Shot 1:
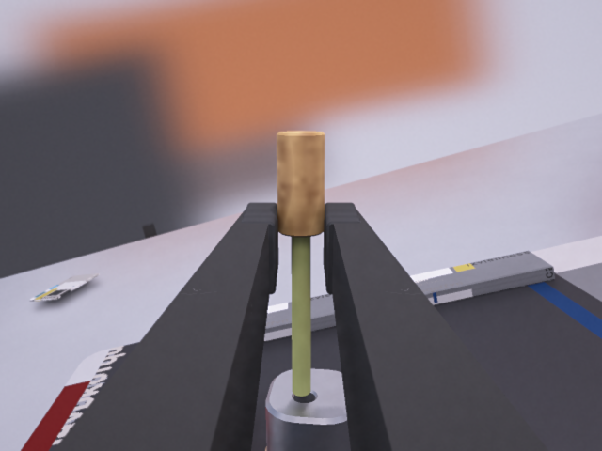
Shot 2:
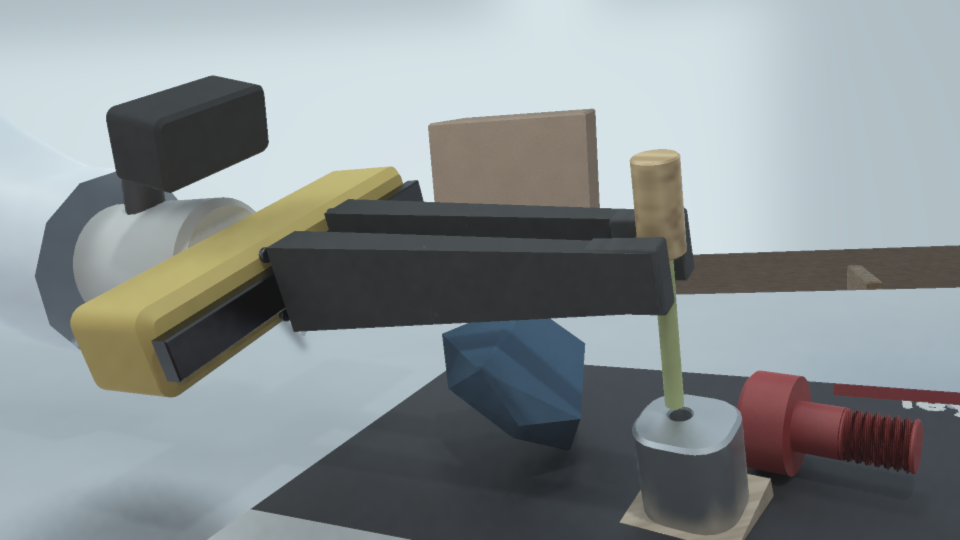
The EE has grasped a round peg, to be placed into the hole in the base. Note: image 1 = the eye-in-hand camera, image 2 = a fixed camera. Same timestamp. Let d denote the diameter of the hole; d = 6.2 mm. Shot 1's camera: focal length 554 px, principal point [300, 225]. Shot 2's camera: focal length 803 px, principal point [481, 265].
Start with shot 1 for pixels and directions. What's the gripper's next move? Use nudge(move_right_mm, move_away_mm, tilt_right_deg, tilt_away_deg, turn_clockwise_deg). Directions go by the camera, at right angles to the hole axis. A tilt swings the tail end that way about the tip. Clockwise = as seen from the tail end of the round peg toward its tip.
nudge(0.9, 1.6, 0, -2, 0)
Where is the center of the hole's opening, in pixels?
[304, 395]
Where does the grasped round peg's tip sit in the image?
[301, 392]
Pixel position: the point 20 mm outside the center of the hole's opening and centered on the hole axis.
[304, 331]
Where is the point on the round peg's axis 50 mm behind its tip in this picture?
[300, 217]
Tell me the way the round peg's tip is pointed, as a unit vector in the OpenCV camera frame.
[0.00, 0.97, 0.22]
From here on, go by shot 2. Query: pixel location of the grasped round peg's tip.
[674, 405]
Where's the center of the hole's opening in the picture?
[680, 413]
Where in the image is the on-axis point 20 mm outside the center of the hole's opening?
[672, 350]
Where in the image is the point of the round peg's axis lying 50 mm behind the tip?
[661, 238]
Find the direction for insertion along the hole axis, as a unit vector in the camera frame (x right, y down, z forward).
[0.20, 0.91, 0.36]
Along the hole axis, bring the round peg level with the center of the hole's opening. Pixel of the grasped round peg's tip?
[675, 411]
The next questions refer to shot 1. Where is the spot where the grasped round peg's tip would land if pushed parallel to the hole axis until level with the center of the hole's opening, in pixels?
[301, 398]
